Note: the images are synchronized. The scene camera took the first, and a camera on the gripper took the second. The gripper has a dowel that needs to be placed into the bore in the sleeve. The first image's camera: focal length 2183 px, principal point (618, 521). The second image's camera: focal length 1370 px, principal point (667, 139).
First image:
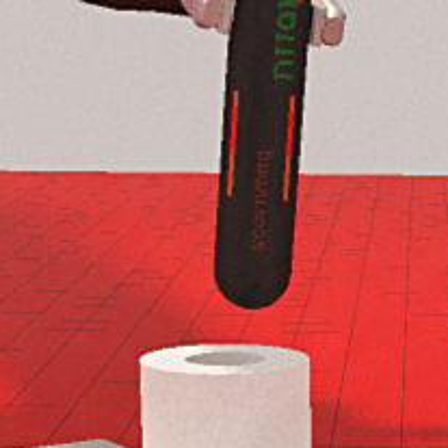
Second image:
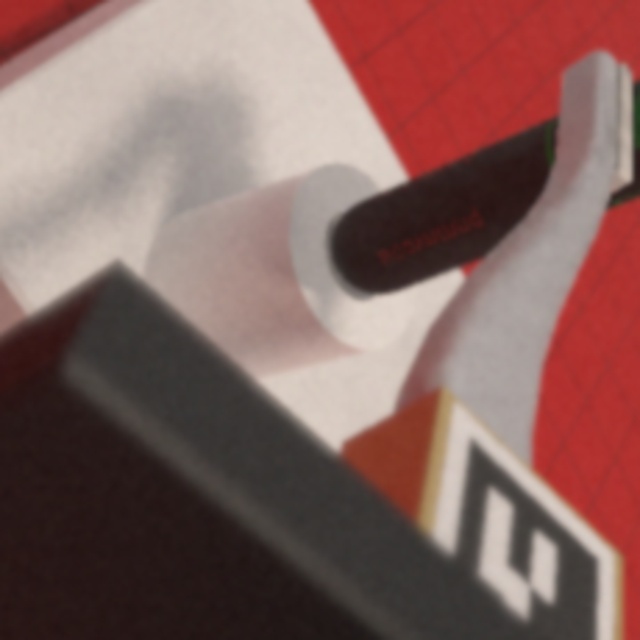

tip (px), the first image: (249, 308)
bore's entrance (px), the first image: (225, 358)
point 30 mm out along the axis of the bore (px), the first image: (219, 145)
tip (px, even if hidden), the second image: (345, 260)
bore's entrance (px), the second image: (356, 255)
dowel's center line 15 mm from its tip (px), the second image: (444, 219)
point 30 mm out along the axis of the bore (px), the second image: (561, 193)
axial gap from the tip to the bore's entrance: 5.8 mm
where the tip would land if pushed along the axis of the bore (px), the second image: (307, 272)
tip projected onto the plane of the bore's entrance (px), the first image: (250, 347)
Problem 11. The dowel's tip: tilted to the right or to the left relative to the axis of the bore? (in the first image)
left
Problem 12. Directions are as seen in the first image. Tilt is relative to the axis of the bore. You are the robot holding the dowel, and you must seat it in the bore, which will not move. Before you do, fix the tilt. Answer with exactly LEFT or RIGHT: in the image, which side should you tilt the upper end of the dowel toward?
LEFT
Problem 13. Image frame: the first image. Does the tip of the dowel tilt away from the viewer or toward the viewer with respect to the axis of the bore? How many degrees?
toward, 1°
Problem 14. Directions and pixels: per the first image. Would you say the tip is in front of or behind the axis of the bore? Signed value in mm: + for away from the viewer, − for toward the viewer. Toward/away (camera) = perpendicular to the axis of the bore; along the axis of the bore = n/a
9.1
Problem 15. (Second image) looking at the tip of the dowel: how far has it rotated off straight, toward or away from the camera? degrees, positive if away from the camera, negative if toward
+3°
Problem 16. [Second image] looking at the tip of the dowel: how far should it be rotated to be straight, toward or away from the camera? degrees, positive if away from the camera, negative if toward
-3°
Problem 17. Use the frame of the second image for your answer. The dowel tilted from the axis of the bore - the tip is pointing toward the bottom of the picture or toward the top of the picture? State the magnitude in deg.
down, 4°
